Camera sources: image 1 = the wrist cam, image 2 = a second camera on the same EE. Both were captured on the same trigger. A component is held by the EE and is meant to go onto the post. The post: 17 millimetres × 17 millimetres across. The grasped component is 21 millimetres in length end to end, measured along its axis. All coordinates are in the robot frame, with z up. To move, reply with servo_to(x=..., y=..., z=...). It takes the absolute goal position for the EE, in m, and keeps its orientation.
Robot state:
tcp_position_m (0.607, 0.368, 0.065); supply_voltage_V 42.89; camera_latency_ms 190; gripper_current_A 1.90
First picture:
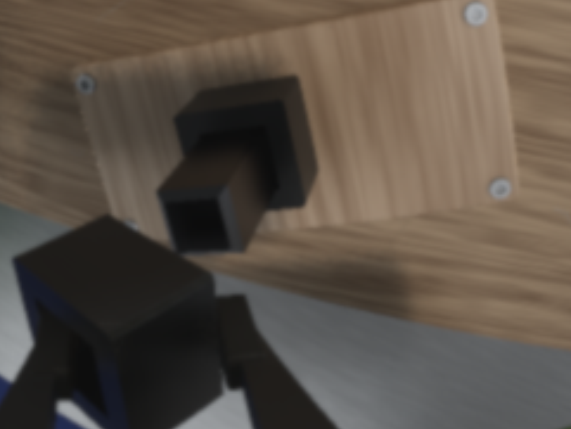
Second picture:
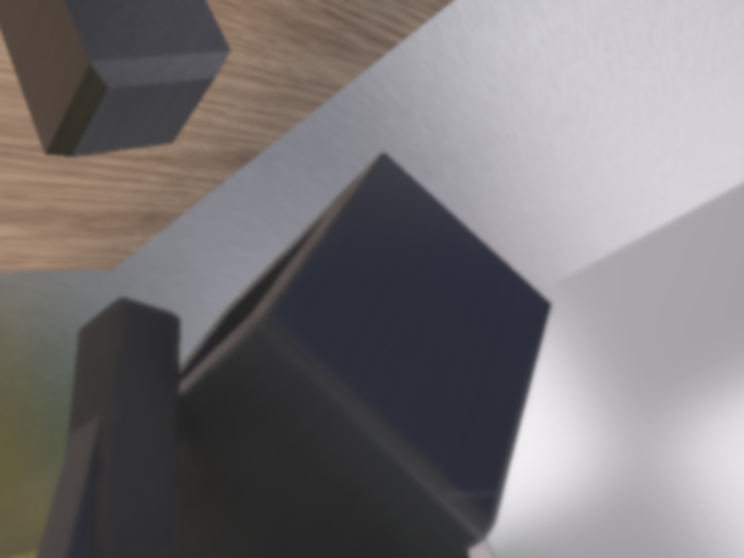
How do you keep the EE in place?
servo_to(x=0.607, y=0.368, z=0.065)
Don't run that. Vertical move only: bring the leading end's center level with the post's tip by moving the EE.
servo_to(x=0.607, y=0.368, z=0.040)
